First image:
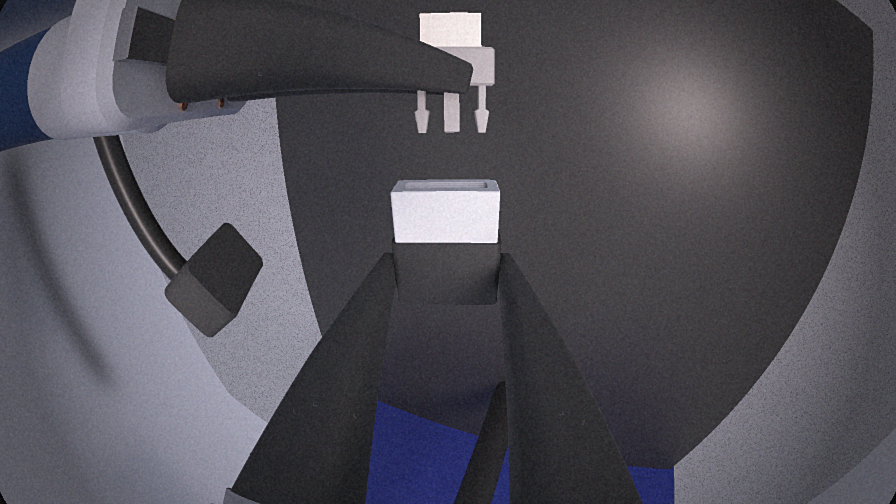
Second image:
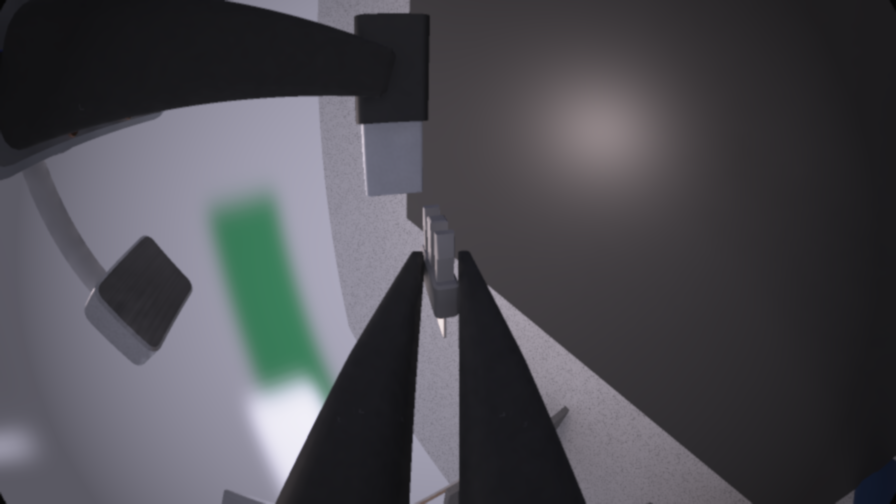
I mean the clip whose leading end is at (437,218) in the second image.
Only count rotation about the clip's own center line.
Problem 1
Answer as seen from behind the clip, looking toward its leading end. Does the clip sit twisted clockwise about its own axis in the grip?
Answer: yes

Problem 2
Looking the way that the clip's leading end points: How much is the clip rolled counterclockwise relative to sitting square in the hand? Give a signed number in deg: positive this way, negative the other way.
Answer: -15

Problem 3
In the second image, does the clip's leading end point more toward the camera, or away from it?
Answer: toward

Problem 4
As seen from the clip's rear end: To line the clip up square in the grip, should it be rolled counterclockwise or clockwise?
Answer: counterclockwise
